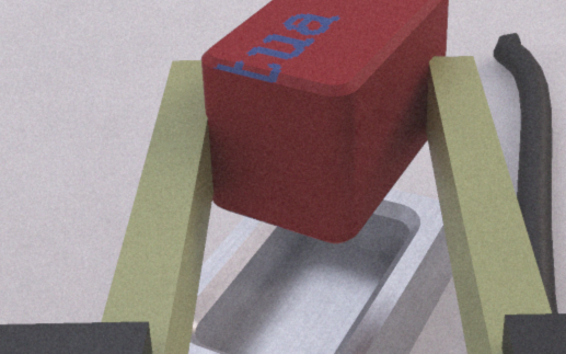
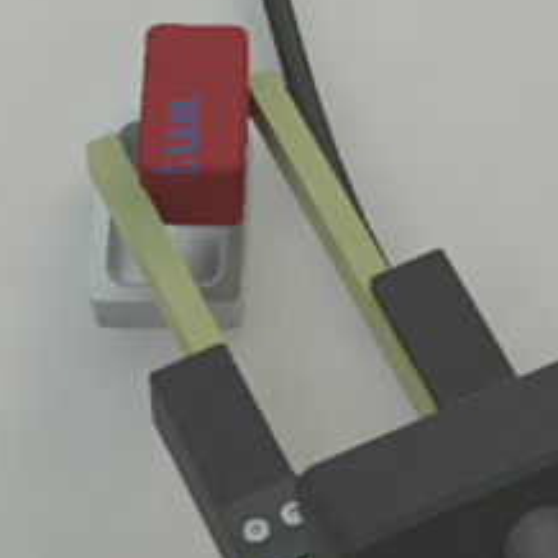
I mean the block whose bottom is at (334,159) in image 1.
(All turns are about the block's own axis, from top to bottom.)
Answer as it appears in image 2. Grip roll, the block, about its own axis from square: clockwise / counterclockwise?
clockwise
